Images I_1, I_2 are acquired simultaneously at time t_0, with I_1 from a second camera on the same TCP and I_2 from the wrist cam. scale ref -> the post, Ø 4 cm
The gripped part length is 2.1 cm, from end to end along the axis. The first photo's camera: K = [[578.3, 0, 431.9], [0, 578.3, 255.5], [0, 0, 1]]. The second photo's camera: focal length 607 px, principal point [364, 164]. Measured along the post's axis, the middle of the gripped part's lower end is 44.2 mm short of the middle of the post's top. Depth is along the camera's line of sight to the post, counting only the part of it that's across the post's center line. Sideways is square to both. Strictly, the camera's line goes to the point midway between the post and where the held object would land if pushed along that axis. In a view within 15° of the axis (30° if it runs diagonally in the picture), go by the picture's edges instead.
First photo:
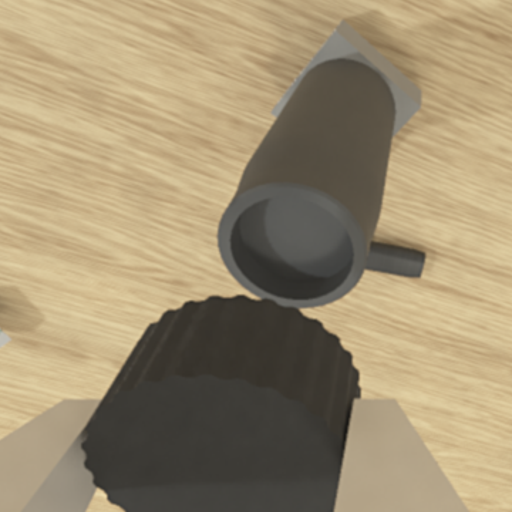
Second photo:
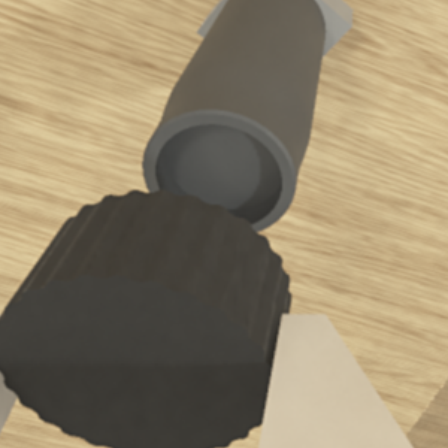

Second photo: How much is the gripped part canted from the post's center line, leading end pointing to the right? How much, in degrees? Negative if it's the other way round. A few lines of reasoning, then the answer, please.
Leading end at [173, 286]
20 mm back along its center line: [138, 371]
If it were straight, that would be at [141, 370]
The difference has a component of 2.2 px to the left
At about 6.17 px/mm, that's 2.2 / 6.17 = 0.4 mm
Its rear end leans asin(0.4 / 20) = 1° that way, so its leading end points to the right
Answer: 1

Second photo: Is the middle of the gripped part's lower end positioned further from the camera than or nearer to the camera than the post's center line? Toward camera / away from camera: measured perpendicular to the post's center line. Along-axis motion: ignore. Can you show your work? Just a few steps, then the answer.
The second photo: leading end at [173, 286], post at [219, 179]
The first photo: leading end at [249, 384], post at [292, 251]
Let g be the gap along the axis, d the offset away from the second photo's camera, and s the offset to the right in the second photo
s ≈ -1.3 mm
In the second photo it looks 22.4 mm out along the axis: 0.59 g + 0.81 d + 0.01 s = 22.4
In the first photo it looks 29.0 mm out along the axis: 0.58 g - 0.82 d + 0.01 s = 29.0
Solving: g = 43.9 mm, d = -4.3 mm
Answer: Nearer

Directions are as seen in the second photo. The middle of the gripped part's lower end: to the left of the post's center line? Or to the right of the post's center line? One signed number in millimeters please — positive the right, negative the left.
-1.3
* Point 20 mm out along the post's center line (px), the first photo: [275, 296]
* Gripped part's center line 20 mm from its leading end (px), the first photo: [222, 465]
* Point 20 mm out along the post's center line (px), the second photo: [201, 227]
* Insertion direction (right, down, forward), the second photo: [0.00, -0.53, 0.85]
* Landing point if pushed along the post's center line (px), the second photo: [219, 164]
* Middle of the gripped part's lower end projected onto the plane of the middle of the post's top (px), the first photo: [292, 265]
